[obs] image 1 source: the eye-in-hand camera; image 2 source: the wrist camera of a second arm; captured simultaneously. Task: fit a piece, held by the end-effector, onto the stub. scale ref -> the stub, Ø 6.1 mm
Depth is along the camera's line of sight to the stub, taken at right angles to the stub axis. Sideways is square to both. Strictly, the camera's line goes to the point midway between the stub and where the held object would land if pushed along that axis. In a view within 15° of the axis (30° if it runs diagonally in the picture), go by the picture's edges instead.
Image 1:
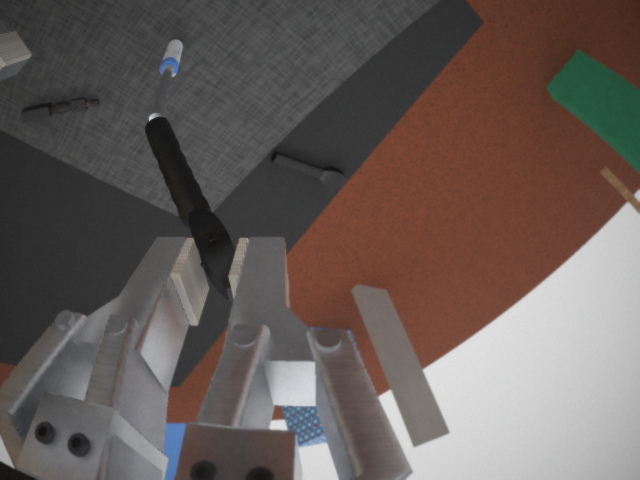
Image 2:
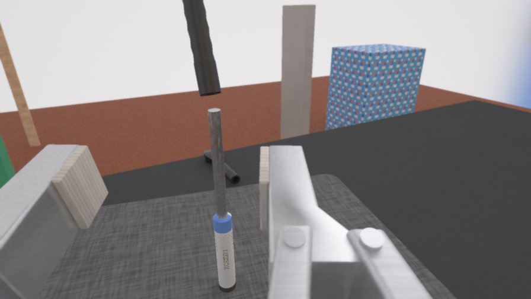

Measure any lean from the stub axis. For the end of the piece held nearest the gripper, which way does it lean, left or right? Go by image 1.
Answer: right
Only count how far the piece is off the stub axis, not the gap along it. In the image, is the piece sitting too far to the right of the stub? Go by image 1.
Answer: Yes
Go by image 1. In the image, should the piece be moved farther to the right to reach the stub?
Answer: No
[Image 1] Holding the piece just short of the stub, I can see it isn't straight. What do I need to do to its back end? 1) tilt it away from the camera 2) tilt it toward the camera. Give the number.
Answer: 2
